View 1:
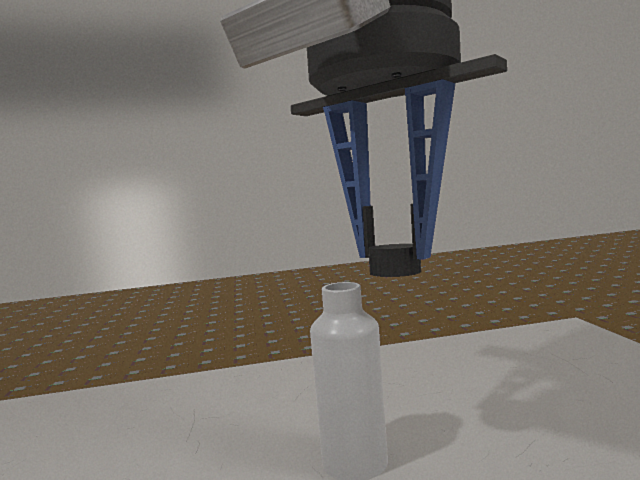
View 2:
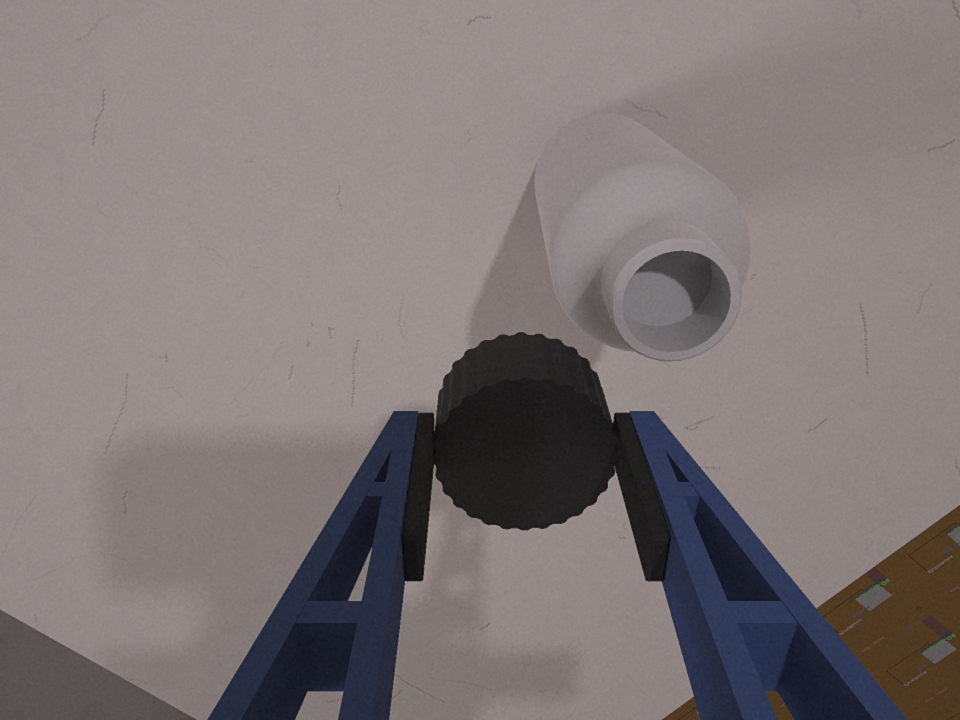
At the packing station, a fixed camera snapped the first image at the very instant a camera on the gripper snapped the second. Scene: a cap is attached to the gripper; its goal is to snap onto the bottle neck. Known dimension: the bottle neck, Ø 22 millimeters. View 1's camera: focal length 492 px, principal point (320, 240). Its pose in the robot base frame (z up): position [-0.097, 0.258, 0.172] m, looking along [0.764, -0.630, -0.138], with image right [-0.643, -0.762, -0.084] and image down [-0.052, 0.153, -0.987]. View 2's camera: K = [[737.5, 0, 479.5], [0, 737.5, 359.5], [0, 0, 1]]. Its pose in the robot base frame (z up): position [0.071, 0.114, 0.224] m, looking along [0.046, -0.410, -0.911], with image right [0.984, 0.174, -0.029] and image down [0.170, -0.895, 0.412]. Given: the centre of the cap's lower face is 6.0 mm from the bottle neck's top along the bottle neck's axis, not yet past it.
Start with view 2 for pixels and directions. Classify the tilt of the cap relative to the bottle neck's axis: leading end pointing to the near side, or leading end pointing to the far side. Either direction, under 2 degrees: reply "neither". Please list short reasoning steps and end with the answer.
If it were straight, the cap would be seen about 28° from end-on
It's seen about 32° from end-on
Its back end leans 32 - 28 = 4° to the far side, so its leading end points to the near side
So: near side
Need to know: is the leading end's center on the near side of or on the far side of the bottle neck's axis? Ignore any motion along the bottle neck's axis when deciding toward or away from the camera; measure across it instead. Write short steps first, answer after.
View 2: leading end at (520, 407), bottle neck at (676, 302)
View 1: leading end at (395, 272), bottle neck at (341, 286)
Let g be the gap along the axis, d the offset away from view 2's camera, and s the offset to the right in view 2
s ≈ -29.8 mm
In view 2 it looks 1.6 mm out along the axis: 0.4 g + 0.88 d + 0.27 s = 1.6
In view 1 it looks 5.2 mm out along the axis: 0.97 g + 0.22 d + 0.08 s = 5.2
Solving: g = 5.9 mm, d = 8.3 mm
So: far side
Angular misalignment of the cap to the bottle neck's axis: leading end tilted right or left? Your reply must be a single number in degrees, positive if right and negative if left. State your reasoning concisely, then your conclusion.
Leading end at (520, 407)
10 mm back along its center line: (523, 440)
If it were straight, that would be at (521, 436)
The difference has a component of 0.5 px right
At about 6.26 px/mm, that's 0.5 / 6.26 = 0.1 mm
Its back end leans asin(0.1 / 10) = 1° that way, so its leading end points left
So: -1
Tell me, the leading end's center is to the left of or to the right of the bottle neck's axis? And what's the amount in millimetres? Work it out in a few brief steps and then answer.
Leading end at (520, 407), bottle neck at (676, 302)
Gap along the axis ≈ 6.0 mm
Pushed straight on, it lands at (519, 391)
Its miss has a component of 174.5 px left
Scale that way ≈ 5.85 px/mm
Offset = 174.5 / 5.85 = 29.8 mm
So: left, 29.8 mm
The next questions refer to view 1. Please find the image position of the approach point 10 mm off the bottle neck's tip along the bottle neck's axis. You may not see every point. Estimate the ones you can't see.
(339, 269)
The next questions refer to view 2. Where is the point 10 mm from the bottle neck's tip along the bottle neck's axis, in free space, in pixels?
(689, 324)
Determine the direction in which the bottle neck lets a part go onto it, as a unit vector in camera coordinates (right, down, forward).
[0.03, -0.41, 0.91]
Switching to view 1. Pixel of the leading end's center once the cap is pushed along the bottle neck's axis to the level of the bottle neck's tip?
(396, 283)
